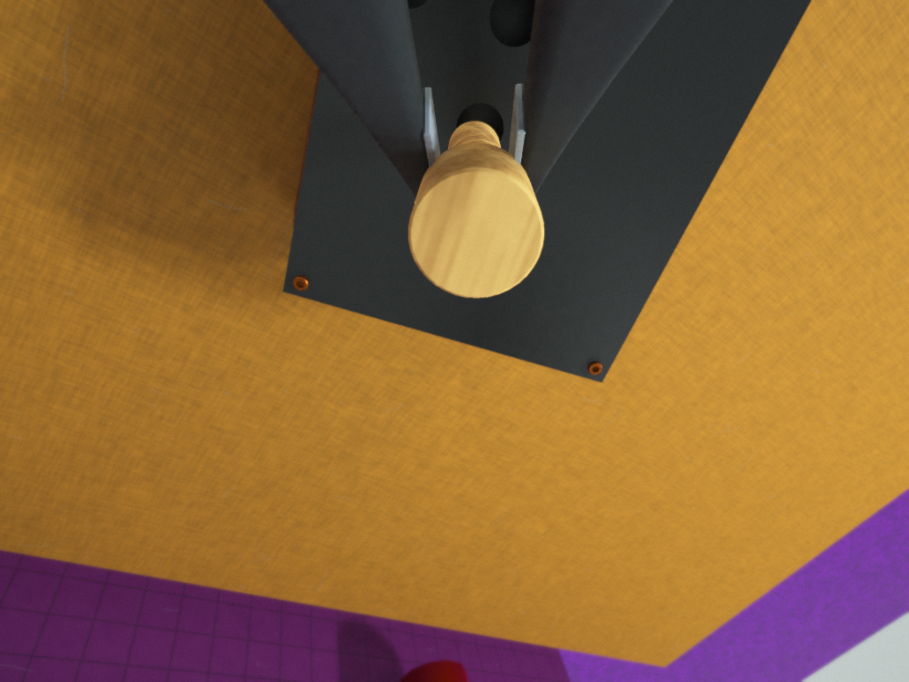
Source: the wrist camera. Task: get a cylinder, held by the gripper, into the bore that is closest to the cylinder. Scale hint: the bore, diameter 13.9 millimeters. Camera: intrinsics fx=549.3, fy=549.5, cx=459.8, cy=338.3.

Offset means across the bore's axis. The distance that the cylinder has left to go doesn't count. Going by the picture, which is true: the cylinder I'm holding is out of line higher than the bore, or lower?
lower
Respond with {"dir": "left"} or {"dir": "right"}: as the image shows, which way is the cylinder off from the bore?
{"dir": "left"}
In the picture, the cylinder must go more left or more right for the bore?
More right
